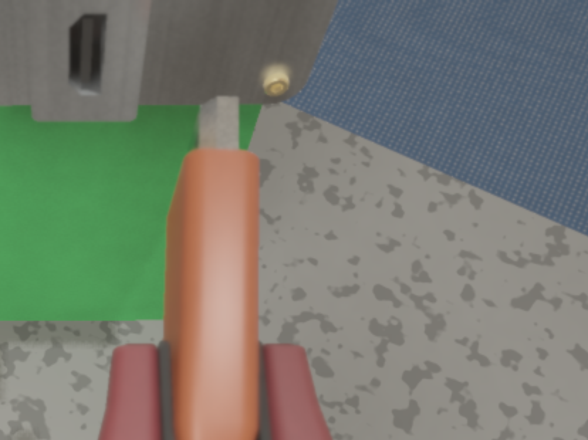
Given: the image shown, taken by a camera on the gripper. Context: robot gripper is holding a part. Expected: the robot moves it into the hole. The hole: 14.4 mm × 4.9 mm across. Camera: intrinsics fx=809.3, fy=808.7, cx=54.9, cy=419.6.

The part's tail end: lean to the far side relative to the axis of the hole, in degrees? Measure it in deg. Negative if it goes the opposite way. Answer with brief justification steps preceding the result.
Leading end at [210, 126]
30 mm back along its center line: [206, 341]
If it were straight, that would be at [227, 327]
The difference has a component of 15.2 px to the far side
At about 3.66 px/mm, that's 15.2 / 3.66 = 4.2 mm
Its tail end leans asin(4.2 / 30) = 8° that way, so its leading end points to the near side
So: +8

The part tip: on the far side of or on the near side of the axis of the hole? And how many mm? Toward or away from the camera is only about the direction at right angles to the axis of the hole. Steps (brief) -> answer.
Leading end at [210, 126], hole at [86, 56]
Gap along the axis ≈ 10.2 mm
Pushed straight in, it lands at [205, 67]
Its miss has a component of 23.6 px to the far side
Scale that way ≈ 5.56 px/mm
Offset = 23.6 / 5.56 = 4.2 mm
So: 4.2 mm to the far side

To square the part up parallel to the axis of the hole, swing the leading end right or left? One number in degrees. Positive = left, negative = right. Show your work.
Leading end at [210, 126]
30 mm back along its center line: [206, 341]
If it were straight, that would be at [227, 327]
The difference has a component of 19.6 px left
At about 8.27 px/mm, that's 19.6 / 8.27 = 2.4 mm
Its tail end leans asin(2.4 / 30) = 5° that way, so its leading end points right
So: +5
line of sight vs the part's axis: 58 deg
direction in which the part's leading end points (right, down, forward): [0.06, -0.98, 0.21]
